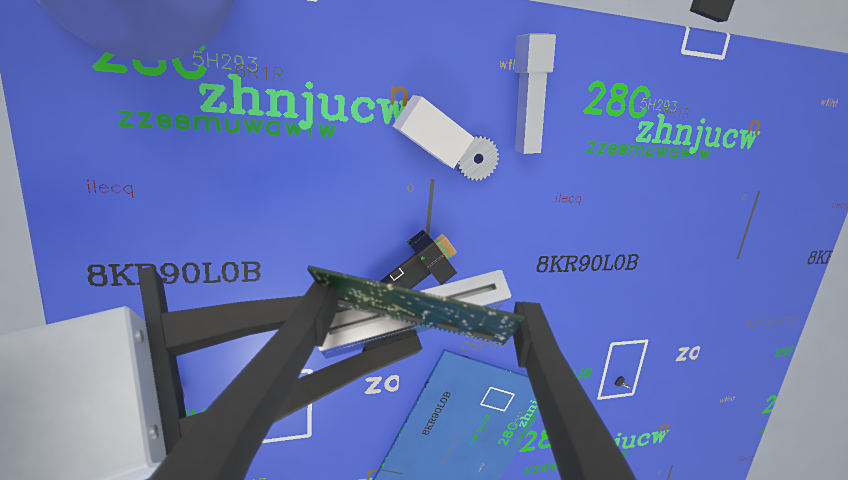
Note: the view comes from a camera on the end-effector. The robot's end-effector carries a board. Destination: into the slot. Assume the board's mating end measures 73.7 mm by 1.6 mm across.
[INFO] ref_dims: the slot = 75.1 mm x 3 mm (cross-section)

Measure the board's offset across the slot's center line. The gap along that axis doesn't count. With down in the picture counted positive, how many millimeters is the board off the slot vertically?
7.2 mm
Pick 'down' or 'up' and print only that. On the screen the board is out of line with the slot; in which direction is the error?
down
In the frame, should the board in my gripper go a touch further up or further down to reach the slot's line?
up
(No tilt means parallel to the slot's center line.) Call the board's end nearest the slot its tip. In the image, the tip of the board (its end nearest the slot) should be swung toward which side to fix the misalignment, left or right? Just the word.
left
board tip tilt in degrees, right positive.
6
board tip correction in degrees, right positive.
-6
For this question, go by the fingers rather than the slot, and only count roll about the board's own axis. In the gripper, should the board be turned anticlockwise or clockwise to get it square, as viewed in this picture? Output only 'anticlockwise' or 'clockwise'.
anticlockwise
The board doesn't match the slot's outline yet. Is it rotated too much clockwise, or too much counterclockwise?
It's rotated too much clockwise.
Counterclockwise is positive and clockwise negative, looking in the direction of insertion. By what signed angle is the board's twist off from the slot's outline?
-31°
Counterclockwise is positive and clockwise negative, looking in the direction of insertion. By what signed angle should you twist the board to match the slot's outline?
+31°
